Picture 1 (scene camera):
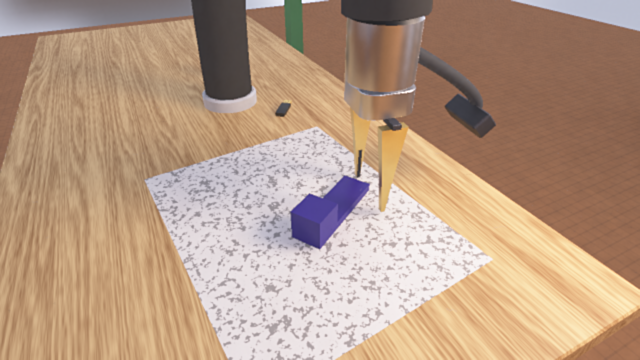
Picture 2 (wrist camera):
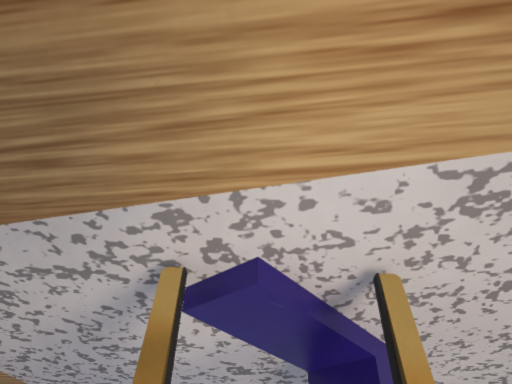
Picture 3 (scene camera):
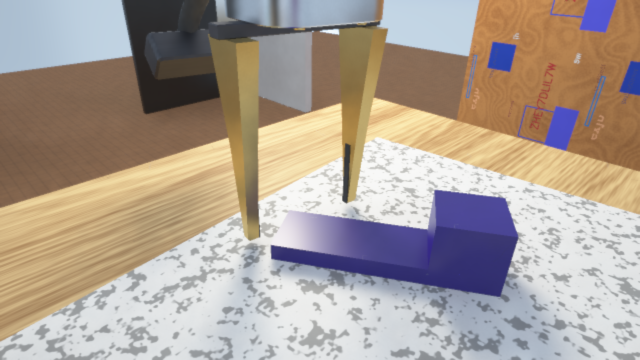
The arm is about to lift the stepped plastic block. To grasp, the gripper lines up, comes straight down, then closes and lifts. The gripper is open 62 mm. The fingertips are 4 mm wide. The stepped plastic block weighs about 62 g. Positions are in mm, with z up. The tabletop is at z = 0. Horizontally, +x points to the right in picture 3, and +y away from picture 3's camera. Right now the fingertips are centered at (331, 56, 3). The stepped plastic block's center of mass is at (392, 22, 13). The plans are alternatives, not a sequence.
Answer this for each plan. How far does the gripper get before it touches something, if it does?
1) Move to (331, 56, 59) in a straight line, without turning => All the way
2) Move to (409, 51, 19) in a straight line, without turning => About 10 mm
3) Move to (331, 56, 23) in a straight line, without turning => All the way
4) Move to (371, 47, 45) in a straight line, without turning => All the way
